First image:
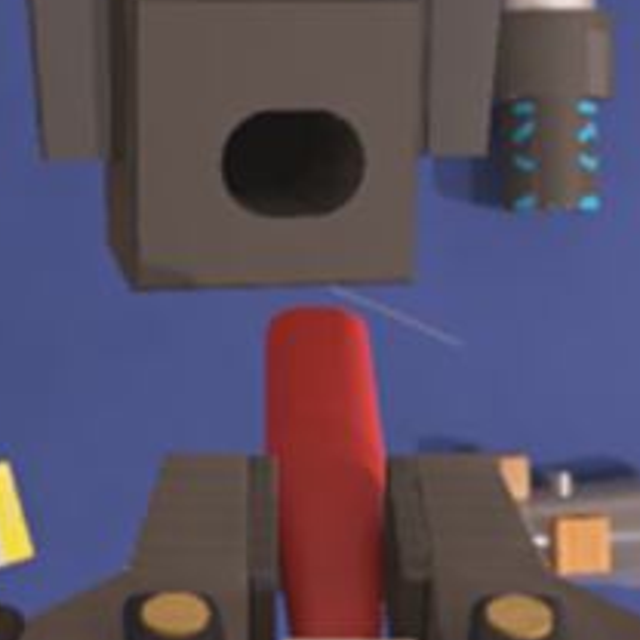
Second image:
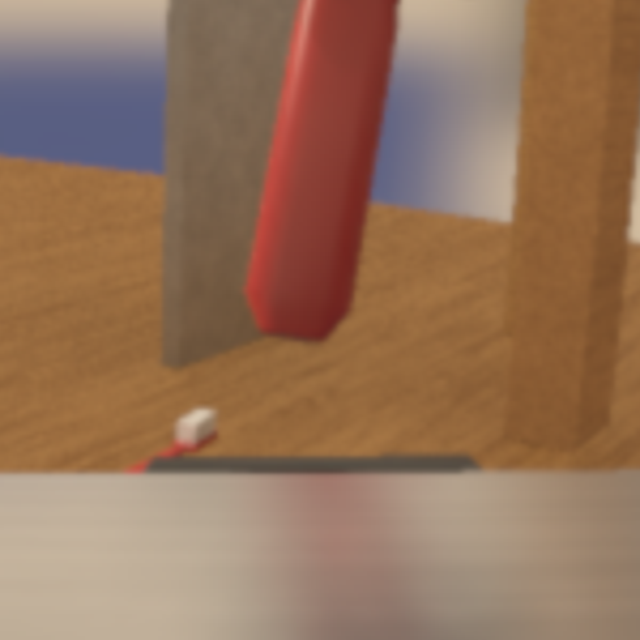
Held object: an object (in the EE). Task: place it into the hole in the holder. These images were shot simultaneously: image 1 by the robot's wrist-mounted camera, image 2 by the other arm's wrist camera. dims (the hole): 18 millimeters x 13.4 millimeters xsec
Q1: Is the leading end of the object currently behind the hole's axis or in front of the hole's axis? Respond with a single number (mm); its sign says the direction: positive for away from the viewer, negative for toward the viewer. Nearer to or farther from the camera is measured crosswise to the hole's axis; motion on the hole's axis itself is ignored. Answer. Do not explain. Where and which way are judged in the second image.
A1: +17
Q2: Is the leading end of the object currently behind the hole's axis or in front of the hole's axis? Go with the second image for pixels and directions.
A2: Behind
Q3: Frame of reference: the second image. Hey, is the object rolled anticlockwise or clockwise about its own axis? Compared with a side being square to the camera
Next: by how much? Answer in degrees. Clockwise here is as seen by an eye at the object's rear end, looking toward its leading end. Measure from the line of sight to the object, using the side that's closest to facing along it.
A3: Anticlockwise, 1.9°
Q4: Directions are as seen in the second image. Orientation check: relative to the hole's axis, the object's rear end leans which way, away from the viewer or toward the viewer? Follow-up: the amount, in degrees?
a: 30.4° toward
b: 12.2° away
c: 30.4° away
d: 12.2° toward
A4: b
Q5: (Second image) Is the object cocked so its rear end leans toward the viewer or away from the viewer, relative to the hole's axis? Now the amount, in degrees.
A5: Away, 12.2°
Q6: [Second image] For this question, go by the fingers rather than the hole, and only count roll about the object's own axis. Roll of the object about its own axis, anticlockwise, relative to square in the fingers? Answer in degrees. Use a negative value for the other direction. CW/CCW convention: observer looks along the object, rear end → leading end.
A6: 0.0
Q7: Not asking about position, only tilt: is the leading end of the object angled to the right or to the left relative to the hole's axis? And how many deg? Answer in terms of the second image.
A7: Left, 10.0°
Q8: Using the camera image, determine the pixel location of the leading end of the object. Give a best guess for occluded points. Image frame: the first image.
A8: (314, 322)
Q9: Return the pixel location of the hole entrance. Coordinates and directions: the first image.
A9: (293, 163)
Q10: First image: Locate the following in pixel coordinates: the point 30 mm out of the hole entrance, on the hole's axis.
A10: (351, 198)
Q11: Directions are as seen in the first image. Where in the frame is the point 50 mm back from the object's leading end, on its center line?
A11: (330, 560)
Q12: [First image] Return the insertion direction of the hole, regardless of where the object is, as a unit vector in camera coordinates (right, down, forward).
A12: [-0.20, -0.17, 0.96]
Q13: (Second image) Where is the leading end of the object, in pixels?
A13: (292, 337)
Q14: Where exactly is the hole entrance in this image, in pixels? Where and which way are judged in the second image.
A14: (297, 482)
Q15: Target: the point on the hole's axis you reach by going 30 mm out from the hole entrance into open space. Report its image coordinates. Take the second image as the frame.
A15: (297, 166)
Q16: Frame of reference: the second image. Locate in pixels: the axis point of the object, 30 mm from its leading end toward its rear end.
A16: (337, 77)
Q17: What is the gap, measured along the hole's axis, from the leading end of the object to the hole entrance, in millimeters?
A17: 13 mm
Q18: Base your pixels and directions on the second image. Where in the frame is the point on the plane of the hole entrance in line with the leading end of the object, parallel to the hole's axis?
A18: (292, 452)
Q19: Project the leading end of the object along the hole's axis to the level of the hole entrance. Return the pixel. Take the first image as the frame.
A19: (293, 300)
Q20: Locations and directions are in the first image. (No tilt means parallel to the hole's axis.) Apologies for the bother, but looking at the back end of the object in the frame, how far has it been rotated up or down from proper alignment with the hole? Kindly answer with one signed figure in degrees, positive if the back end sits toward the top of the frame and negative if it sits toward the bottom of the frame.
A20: -11.6°
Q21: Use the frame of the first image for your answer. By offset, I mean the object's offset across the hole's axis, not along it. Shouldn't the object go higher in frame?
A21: Yes
